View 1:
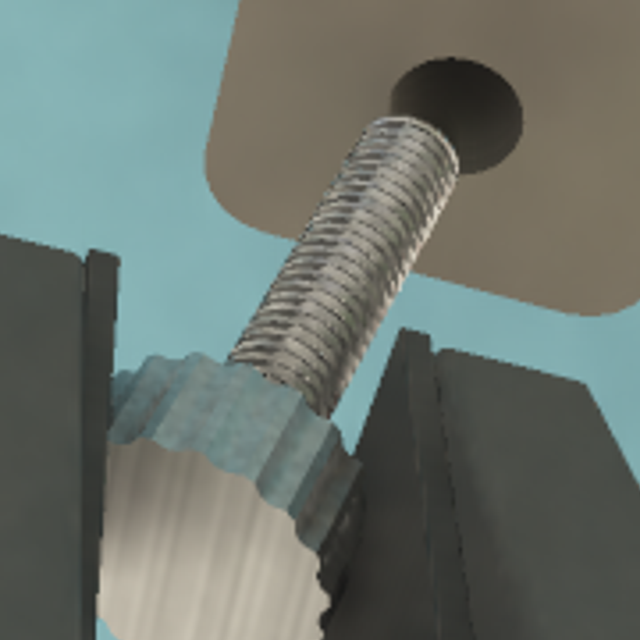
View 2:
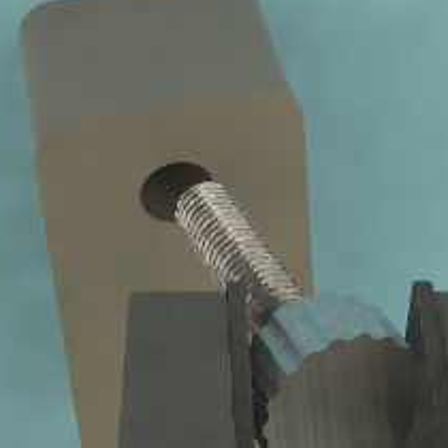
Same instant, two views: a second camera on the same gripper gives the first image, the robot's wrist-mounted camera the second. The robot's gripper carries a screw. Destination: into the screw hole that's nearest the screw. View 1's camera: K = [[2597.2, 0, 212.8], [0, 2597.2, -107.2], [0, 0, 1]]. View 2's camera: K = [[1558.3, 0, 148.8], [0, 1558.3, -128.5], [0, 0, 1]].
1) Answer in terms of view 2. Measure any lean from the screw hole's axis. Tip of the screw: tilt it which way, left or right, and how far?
12° to the right
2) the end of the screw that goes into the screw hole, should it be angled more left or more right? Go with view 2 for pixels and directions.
right
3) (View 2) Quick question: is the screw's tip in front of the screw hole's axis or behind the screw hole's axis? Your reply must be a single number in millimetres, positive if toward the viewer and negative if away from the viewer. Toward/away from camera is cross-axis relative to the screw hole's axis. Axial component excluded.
0.6
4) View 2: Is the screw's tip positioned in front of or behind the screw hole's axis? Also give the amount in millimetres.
0.6 mm in front
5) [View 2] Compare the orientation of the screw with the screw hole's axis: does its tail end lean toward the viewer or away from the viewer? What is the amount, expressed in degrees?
6° toward
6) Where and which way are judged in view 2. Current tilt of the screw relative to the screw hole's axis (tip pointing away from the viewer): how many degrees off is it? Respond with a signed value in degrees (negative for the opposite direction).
6
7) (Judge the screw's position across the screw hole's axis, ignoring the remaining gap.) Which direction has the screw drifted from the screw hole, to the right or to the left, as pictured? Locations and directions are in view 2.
It has drifted to the right.
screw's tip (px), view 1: (409, 157)
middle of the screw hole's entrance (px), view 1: (455, 117)
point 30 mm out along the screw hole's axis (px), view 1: (375, 541)
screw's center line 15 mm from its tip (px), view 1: (291, 364)
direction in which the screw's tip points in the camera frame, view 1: [0.38, -0.49, 0.78]
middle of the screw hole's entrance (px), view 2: (177, 192)
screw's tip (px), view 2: (202, 206)
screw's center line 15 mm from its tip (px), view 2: (275, 311)
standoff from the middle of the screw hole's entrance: 3.1 mm
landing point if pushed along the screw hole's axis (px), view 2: (196, 182)
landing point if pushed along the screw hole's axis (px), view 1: (417, 121)
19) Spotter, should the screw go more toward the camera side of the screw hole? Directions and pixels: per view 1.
Yes
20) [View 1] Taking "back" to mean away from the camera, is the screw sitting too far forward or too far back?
too far back
